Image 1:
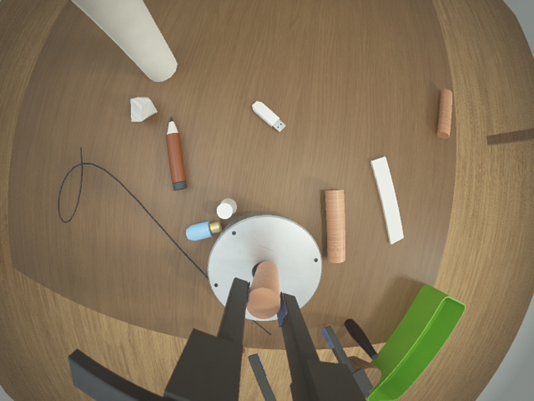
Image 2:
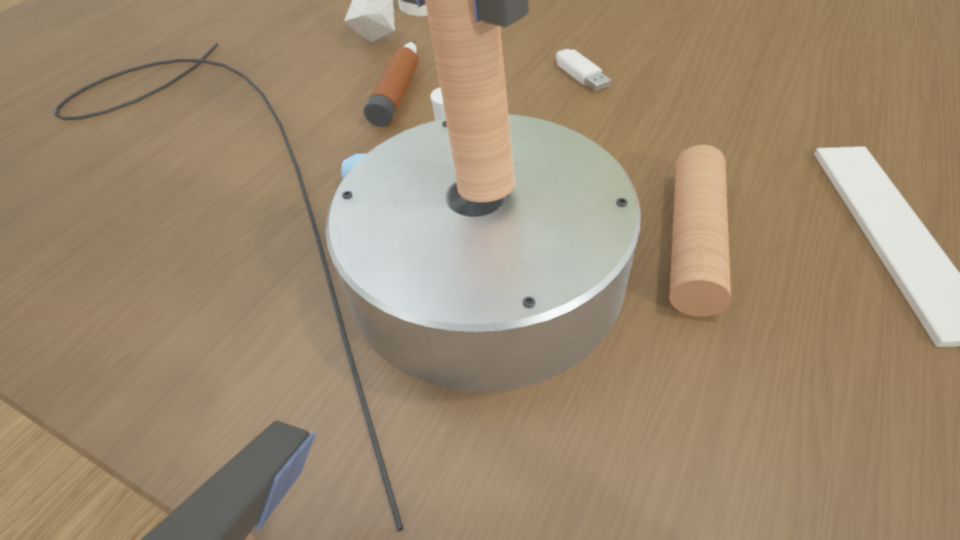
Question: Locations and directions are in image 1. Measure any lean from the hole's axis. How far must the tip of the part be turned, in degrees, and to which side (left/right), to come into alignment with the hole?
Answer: 5.4 degrees, left
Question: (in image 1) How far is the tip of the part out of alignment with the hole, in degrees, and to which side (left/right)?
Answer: 5.4 degrees, right
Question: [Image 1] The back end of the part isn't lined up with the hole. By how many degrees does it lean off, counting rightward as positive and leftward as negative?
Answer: -5.4°
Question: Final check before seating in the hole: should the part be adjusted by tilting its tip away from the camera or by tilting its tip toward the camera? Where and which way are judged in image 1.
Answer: It should be adjusted by tilting its tip 8.9° toward the camera.
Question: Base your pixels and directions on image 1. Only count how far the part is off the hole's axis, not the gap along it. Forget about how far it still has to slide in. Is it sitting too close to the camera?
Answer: Yes
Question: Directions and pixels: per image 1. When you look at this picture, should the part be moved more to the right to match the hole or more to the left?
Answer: left
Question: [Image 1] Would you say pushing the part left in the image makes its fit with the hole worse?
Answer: No
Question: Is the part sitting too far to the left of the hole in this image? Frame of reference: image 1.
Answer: No
